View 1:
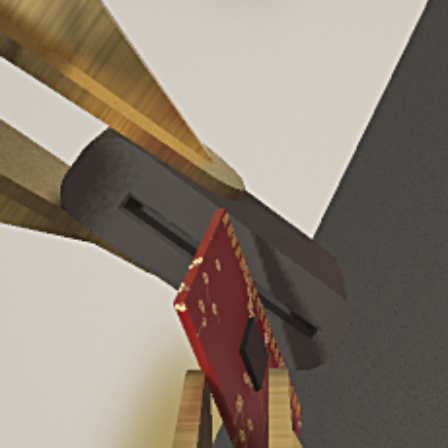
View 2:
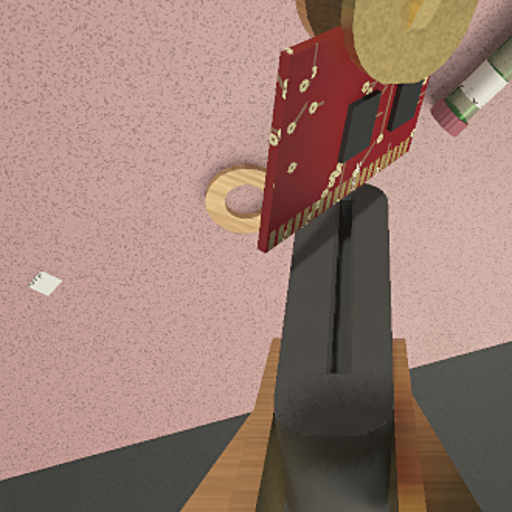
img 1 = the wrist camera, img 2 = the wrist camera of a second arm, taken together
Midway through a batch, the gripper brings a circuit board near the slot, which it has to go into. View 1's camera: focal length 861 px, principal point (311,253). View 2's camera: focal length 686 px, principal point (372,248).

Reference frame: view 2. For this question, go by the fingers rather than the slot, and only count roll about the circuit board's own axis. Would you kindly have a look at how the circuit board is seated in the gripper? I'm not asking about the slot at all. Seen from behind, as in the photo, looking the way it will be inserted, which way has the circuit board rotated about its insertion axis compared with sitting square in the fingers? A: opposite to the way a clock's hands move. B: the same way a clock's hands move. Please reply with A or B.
A

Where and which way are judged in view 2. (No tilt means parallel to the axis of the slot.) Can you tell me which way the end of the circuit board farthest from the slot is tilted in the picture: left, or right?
Right

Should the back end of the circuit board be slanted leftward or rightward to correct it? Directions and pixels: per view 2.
It should be slanted leftward.

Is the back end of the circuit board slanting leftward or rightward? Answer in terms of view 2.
It slants rightward.

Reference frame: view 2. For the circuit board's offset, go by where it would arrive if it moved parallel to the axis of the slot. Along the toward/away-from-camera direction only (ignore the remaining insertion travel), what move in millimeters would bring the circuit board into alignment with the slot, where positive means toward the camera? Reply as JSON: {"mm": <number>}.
{"mm": 8.5}

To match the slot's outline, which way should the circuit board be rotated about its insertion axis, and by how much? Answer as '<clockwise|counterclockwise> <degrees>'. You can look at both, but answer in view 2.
counterclockwise 35

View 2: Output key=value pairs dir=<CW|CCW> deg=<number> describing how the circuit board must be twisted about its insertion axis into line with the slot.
dir=CCW deg=35
